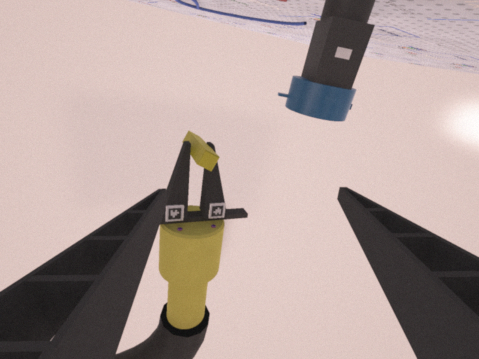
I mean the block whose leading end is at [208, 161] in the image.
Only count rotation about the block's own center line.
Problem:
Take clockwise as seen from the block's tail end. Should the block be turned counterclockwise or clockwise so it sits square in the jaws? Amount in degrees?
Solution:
clockwise, 25.5°
